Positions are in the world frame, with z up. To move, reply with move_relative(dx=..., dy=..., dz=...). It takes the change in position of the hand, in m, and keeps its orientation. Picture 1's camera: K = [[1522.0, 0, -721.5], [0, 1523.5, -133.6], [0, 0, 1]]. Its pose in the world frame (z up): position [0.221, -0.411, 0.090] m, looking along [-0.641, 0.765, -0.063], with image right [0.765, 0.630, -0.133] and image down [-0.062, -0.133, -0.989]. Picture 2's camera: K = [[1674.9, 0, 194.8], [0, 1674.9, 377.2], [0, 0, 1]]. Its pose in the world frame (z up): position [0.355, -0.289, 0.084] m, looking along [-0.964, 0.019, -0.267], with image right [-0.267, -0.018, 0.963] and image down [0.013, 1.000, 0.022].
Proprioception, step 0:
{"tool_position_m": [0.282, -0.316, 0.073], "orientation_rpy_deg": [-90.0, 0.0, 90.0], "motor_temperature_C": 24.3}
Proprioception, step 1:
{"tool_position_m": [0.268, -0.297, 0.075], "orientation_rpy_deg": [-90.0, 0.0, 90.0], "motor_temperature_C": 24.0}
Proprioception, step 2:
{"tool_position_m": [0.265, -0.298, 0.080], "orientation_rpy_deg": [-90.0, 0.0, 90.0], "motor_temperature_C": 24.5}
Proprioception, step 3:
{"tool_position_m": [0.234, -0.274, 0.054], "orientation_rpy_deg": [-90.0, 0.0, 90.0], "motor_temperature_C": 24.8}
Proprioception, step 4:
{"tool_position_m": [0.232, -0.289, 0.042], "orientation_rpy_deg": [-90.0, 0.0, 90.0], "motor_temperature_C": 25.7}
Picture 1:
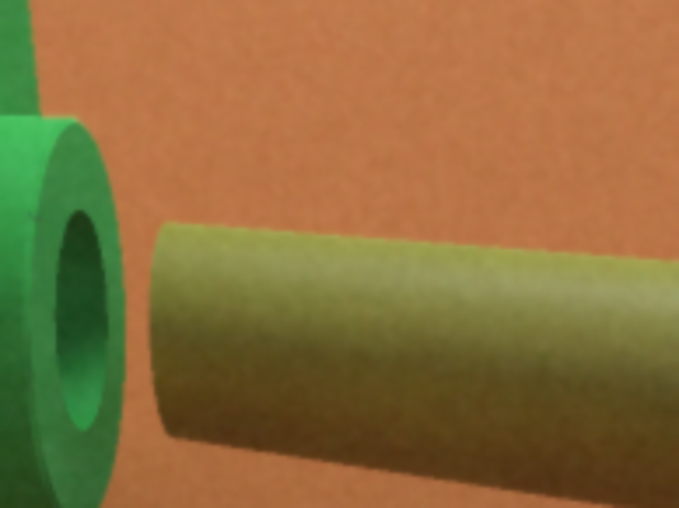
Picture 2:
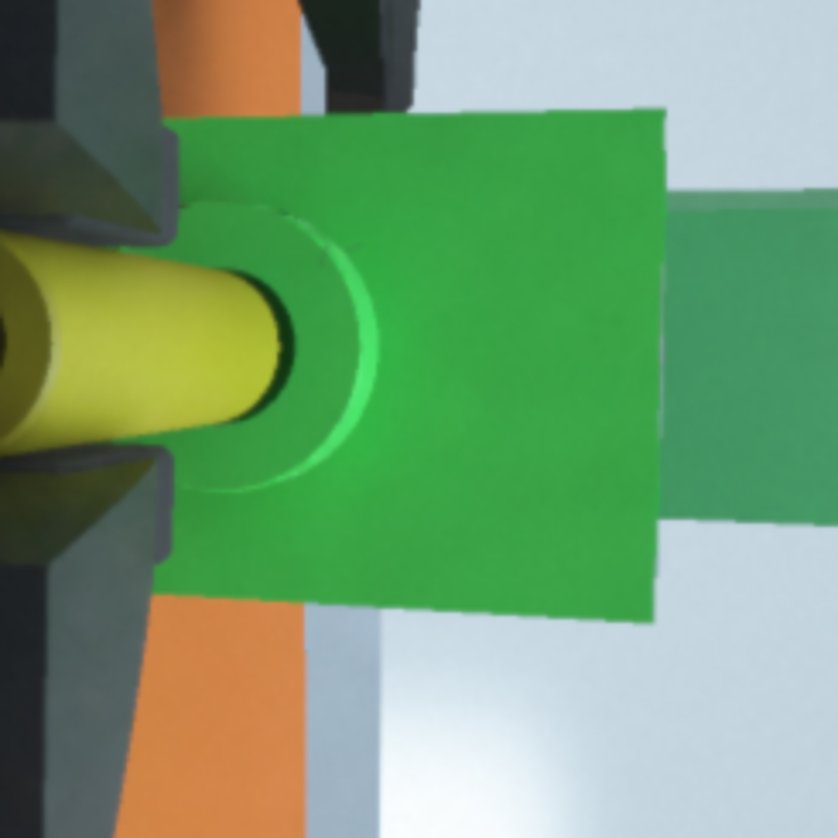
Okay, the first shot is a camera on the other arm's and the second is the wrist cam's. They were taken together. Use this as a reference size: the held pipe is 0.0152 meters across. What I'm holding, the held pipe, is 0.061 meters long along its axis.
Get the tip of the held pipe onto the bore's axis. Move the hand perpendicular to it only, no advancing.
move_relative(dx=0.000, dy=0.000, dz=0.000)
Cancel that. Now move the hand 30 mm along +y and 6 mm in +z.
move_relative(dx=0.000, dy=0.030, dz=0.006)
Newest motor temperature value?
25.7 C
